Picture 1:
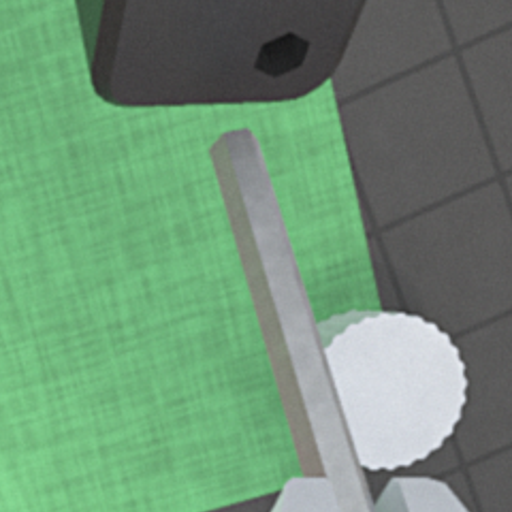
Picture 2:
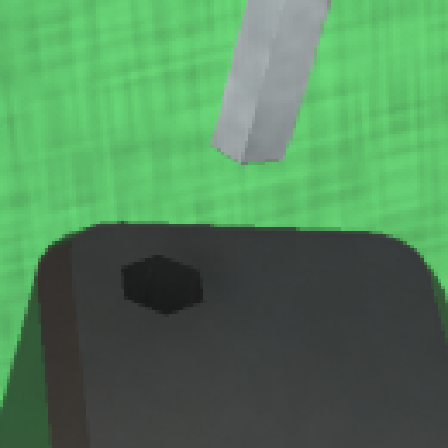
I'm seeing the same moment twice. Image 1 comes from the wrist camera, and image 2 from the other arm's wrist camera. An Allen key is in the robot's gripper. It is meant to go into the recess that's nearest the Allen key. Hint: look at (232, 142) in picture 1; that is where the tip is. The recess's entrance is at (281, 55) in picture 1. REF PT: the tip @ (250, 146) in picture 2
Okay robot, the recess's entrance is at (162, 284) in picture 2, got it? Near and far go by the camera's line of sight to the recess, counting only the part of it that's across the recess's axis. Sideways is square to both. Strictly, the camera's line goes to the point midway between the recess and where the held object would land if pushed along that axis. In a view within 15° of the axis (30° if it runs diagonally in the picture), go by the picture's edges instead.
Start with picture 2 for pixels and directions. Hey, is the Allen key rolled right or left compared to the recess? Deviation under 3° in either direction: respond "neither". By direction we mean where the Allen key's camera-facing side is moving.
left
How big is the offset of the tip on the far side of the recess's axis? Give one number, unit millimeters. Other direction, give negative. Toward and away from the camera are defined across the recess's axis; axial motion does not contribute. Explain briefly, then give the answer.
Picture 2: tip at (250, 146), recess at (162, 284)
Picture 1: tip at (232, 142), recess at (281, 55)
Let g be the gap along the axis, d the offset away from picture 2's camera, and s the offset to the right in picture 2
s ≈ 2.1 mm
In picture 2 it looks 7.6 mm out along the axis: 0.8 g + 0.6 d - 0.01 s = 7.6
In picture 1 it looks -6.1 mm across the axis (right is positive): -0.73 d - 0.68 s = -6.1
Solving: g = 4.7 mm, d = 6.4 mm
Answer: 6.4
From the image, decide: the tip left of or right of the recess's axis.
right
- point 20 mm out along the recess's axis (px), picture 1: (337, 227)
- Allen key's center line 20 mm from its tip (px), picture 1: (289, 329)
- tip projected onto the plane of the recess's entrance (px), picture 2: (223, 222)
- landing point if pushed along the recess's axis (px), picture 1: (222, 105)
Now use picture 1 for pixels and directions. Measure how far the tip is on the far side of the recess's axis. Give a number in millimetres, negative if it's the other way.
3.1
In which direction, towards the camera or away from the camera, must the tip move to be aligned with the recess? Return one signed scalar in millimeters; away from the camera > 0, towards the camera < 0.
-3.1
